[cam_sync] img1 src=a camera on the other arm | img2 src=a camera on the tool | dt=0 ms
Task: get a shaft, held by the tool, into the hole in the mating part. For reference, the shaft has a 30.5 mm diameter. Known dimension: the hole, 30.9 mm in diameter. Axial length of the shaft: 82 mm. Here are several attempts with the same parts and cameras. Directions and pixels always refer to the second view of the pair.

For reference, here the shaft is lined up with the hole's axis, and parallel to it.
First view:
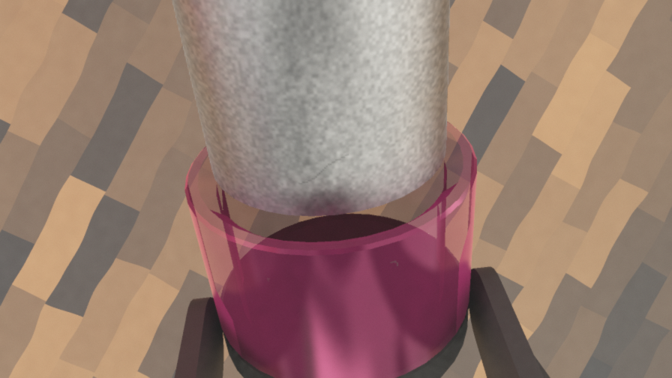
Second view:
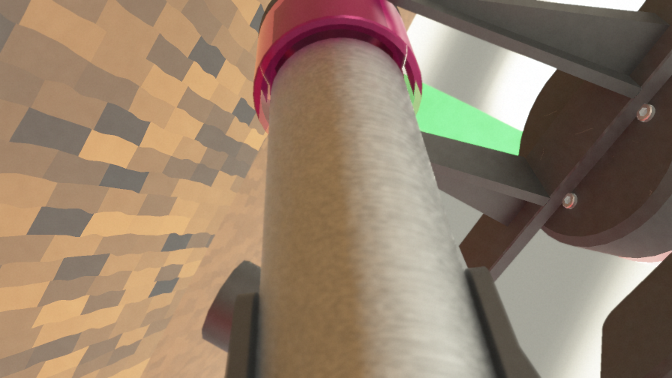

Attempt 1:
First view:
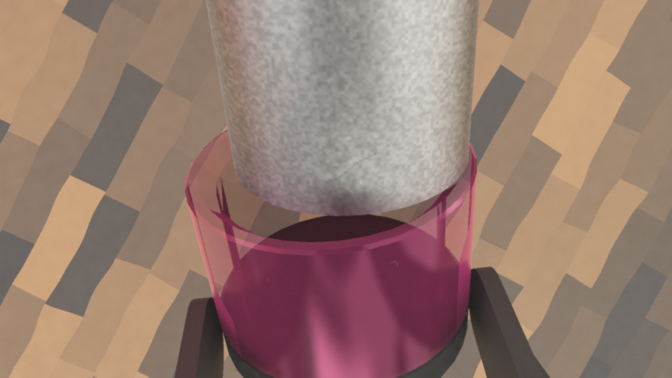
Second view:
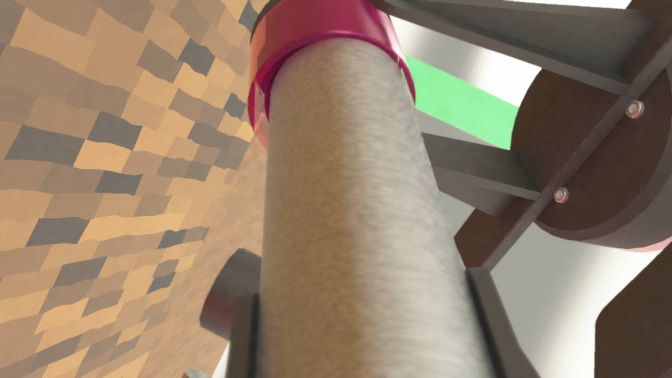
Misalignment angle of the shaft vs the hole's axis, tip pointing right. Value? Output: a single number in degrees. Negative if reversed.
1
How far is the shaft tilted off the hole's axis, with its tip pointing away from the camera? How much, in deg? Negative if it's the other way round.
3
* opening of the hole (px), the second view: (332, 109)
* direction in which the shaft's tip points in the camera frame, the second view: [-0.06, -0.63, 0.77]
